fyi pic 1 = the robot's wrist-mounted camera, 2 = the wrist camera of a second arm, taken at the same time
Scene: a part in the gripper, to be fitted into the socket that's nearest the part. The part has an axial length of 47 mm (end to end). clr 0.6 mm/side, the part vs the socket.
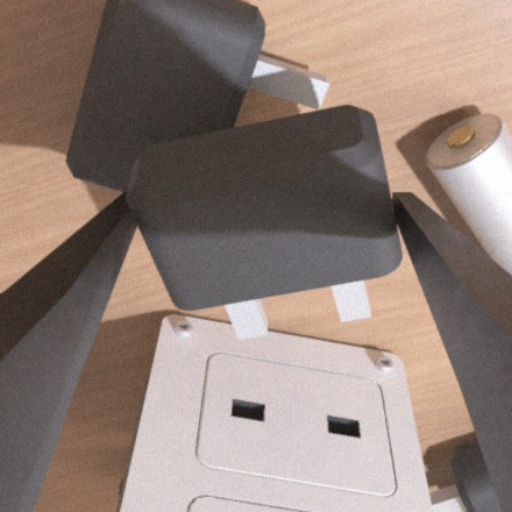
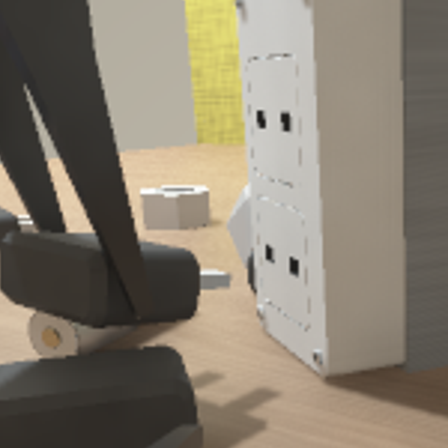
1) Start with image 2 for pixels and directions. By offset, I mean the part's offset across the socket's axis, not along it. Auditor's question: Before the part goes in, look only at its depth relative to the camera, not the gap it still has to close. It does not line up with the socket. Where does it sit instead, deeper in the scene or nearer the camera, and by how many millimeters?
Nearer the camera, 4 mm
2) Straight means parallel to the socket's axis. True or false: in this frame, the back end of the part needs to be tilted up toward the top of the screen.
False
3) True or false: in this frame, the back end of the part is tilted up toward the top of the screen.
True
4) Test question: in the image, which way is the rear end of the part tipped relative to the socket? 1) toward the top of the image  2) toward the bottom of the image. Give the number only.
1
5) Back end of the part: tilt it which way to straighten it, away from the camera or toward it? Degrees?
Away from the camera, 27°
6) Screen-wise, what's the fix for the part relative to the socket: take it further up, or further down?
Take it further up on the screen.
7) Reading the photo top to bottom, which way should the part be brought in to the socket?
Toward the top
